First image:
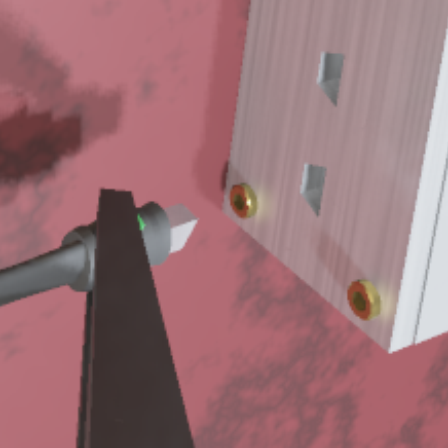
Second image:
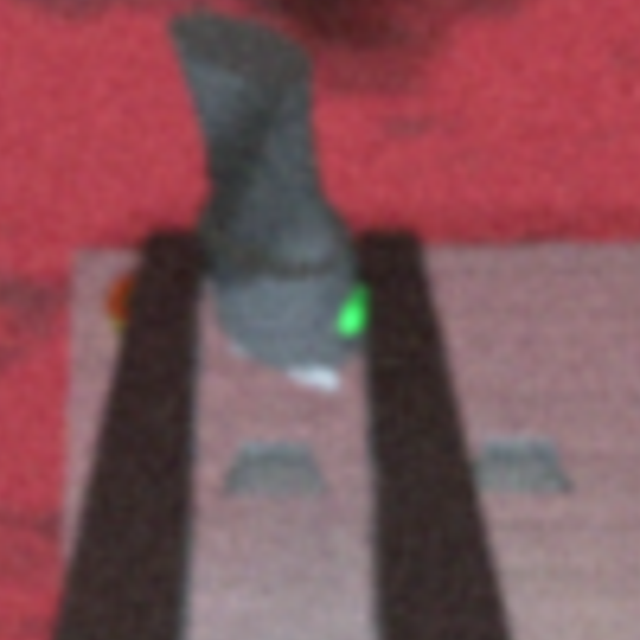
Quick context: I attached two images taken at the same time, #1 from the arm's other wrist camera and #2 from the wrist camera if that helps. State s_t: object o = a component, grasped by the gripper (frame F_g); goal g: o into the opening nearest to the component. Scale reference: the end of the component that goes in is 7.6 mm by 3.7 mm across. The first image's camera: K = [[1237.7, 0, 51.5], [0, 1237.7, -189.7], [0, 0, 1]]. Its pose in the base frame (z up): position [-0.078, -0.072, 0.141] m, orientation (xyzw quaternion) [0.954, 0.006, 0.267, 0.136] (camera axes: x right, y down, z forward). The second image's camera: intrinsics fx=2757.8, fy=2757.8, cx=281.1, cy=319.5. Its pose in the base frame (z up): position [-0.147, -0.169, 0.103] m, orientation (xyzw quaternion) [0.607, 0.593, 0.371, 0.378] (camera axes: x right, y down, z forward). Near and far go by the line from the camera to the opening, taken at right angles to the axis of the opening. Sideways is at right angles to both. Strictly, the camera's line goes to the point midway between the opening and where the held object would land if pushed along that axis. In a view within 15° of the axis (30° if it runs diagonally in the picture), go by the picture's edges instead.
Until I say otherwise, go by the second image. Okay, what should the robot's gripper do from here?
Tilt the component's tail end 4° right, pivoting on its tip. Roll it 24° counterclockwise, as seen from its tail end. Move the component 2.1 mm left and 2.8 mm to the far side. Then slide it straight in.
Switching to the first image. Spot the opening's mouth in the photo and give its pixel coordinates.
(312,185)
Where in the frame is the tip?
(183,222)
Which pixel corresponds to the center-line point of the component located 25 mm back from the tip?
(30,277)
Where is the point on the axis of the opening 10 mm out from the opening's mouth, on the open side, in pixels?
(262,199)
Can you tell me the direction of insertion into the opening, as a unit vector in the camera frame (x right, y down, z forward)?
[0.86, -0.06, 0.51]
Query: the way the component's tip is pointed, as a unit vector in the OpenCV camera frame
[0.86, -0.12, 0.50]
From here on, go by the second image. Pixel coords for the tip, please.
(297,350)
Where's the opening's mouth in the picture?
(274,468)
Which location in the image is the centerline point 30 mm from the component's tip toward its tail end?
(256,133)
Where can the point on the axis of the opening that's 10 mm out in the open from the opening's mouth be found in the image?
(270,416)
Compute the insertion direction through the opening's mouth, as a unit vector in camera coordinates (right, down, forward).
[0.02, 0.44, 0.90]
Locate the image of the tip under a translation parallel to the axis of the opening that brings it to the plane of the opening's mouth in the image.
(303,500)
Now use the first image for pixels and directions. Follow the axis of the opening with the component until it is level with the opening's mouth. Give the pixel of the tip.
(326,181)
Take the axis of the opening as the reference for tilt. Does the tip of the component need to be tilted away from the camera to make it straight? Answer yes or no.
yes
